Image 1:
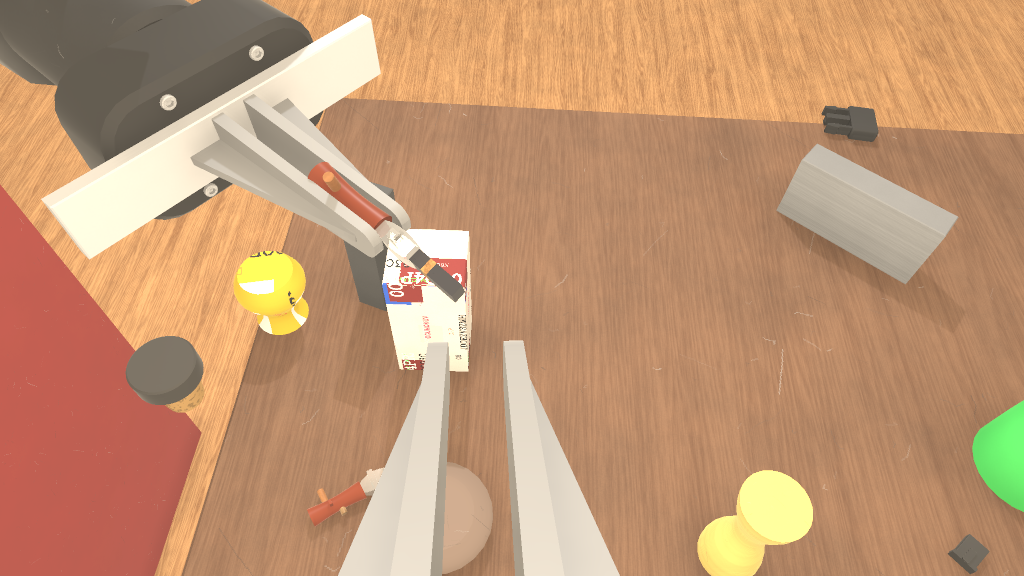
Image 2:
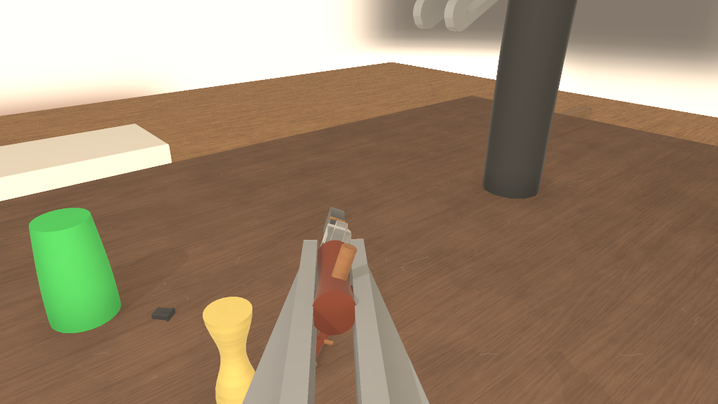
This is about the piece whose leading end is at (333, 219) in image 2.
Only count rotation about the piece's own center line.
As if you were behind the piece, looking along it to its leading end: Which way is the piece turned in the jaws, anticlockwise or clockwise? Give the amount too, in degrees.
clockwise, 19°

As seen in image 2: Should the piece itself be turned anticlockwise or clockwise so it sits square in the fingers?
anticlockwise

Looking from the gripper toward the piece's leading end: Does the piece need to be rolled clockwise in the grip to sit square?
no
